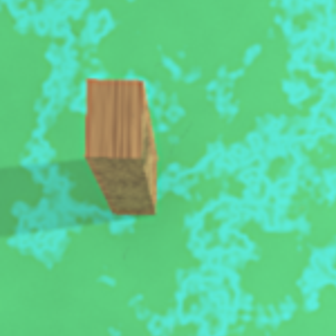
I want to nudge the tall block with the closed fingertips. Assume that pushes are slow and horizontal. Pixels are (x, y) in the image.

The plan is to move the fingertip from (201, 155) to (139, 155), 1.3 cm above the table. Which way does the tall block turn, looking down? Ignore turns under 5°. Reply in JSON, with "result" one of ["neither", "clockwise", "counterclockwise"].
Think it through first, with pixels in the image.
In the image, it goes mostly left.
The center of mass is at (126, 156). Projected to the push's height, it's at (133, 180).
The push's line passes above the center of mass.
Pushing left, above the center of mass, turns it counterclockwise.
Answer: {"result": "counterclockwise"}
